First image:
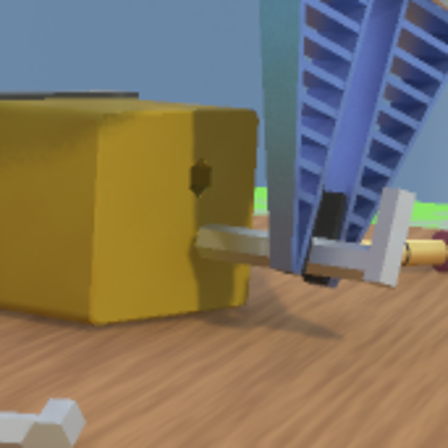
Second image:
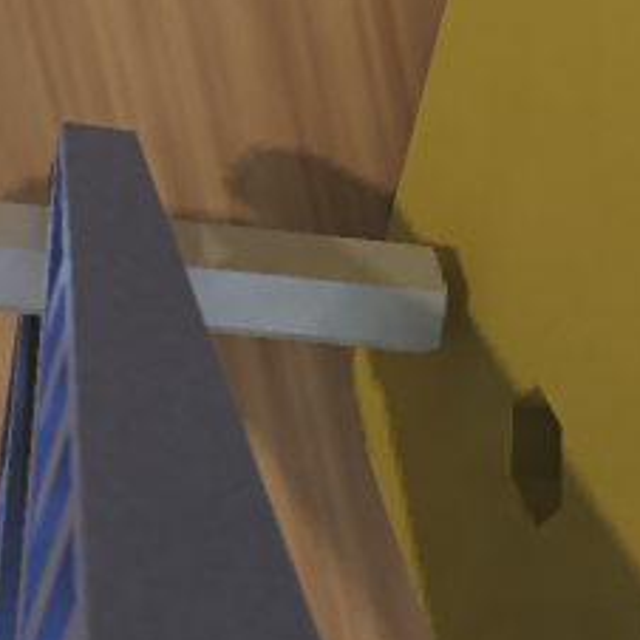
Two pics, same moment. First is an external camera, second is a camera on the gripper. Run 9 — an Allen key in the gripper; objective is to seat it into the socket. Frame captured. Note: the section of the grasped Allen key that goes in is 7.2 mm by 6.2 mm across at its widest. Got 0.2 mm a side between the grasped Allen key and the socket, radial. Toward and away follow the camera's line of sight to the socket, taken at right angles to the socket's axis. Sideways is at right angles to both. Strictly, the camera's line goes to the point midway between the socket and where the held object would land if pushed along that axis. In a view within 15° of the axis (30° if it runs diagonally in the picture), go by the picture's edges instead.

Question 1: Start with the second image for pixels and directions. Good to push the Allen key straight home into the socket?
Not yet. Turn the Allen key 16.3° counterclockwise, as seen from its back end. Shift the Allen key 8 mm down in the image and 10 mm toward the camera. Then guide it straight in.
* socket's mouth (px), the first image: (200, 177)
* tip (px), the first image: (204, 240)
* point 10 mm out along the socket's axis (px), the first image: (240, 182)
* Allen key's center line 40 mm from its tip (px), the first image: (377, 265)
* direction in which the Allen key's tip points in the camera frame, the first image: [-0.76, -0.13, 0.64]
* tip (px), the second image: (432, 300)
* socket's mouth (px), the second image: (532, 452)
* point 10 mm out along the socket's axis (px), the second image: (371, 433)
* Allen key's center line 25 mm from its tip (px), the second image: (72, 263)
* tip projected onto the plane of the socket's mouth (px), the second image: (463, 304)
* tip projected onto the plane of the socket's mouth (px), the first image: (195, 239)
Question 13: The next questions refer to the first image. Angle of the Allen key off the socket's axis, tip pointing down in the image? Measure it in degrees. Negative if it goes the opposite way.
-0.3
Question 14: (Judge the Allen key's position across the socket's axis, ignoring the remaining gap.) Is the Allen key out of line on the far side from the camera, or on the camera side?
On the far side from the camera, 1 mm.
